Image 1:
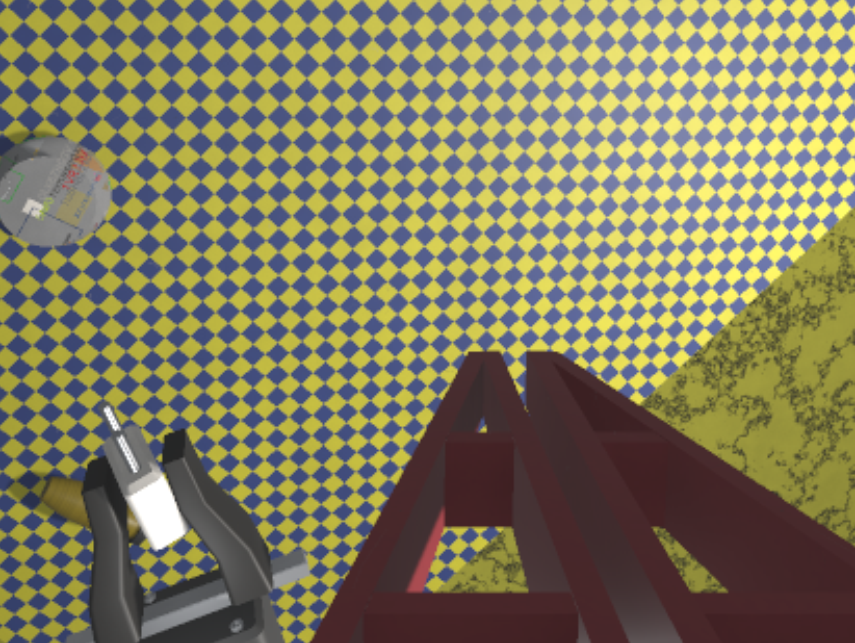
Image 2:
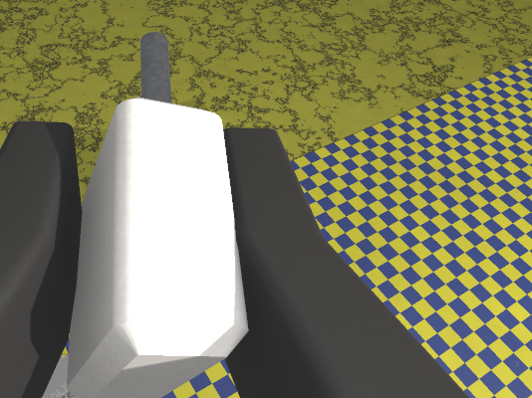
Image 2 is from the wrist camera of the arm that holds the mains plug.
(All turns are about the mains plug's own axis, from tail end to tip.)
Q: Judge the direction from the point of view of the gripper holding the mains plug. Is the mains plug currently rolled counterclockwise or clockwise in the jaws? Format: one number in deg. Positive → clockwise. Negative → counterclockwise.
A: +15
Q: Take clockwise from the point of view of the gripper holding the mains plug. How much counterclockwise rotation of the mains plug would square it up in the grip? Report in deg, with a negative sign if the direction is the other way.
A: +15
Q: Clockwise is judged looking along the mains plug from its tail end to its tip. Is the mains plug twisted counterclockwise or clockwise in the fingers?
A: Clockwise
